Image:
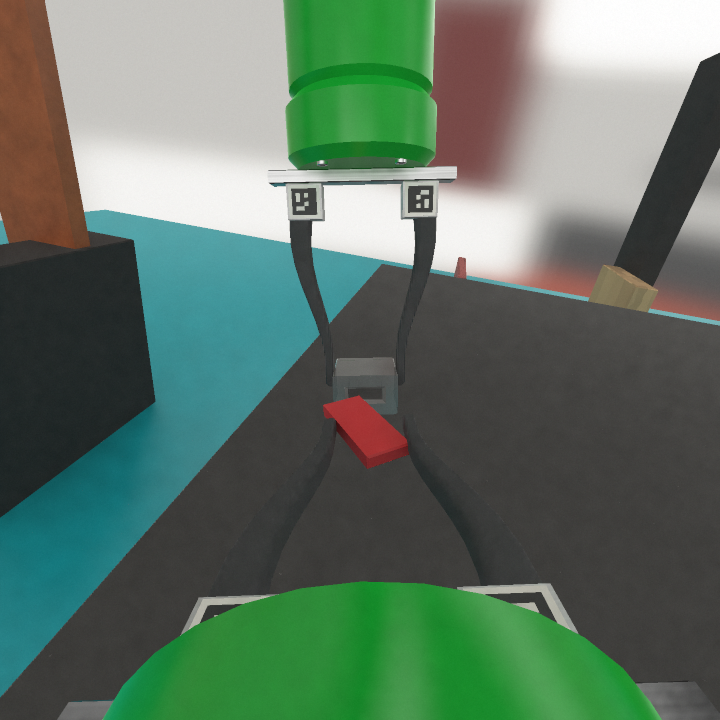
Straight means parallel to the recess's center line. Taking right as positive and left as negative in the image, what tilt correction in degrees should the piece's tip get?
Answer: 26.0°
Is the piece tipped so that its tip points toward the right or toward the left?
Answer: Its tip points toward the left.
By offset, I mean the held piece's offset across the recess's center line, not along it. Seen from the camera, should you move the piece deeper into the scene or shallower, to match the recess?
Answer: Deeper
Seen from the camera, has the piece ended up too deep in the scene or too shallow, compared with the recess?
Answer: Too shallow
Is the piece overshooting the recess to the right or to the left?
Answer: left
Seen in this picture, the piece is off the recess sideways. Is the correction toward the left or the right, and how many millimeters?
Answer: Toward the right, 11.6 mm
